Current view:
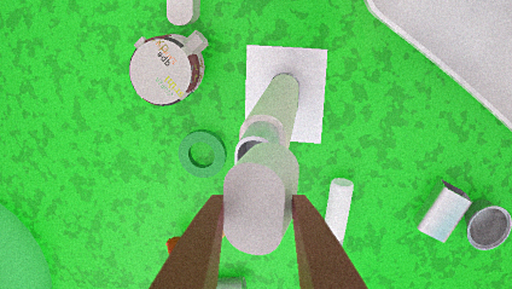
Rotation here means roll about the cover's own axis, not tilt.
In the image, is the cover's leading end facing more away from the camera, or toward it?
Away
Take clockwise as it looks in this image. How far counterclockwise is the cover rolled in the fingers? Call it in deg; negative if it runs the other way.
-3
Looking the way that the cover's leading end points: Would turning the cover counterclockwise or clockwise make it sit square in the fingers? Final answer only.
Counterclockwise
